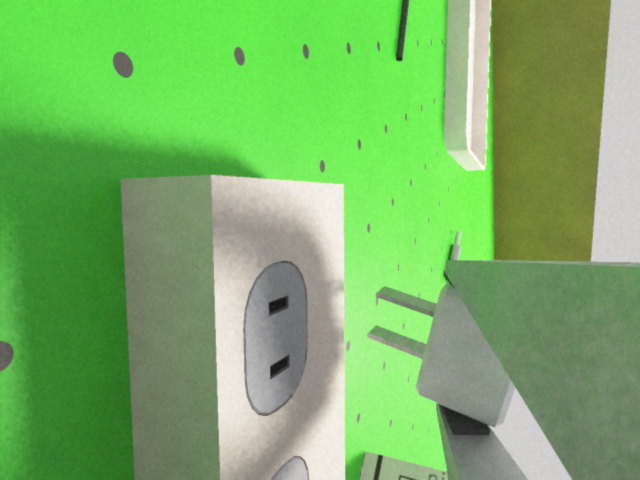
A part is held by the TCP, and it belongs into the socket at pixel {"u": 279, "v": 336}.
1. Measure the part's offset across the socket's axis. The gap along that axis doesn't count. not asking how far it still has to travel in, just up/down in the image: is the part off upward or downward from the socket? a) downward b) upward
b
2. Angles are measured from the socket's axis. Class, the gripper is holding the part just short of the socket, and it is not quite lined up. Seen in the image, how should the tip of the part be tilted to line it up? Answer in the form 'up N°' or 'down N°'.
down 14°
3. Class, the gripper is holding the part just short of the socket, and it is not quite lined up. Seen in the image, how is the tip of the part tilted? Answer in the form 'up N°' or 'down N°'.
up 14°
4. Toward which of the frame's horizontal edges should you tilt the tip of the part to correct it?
Toward the bottom edge
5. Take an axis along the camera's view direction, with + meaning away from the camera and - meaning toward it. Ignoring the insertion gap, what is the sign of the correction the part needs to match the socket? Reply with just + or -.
-
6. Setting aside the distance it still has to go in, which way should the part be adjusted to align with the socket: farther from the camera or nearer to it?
Nearer
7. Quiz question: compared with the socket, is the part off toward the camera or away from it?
Away from it
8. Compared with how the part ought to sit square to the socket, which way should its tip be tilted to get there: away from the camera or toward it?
Away from the camera
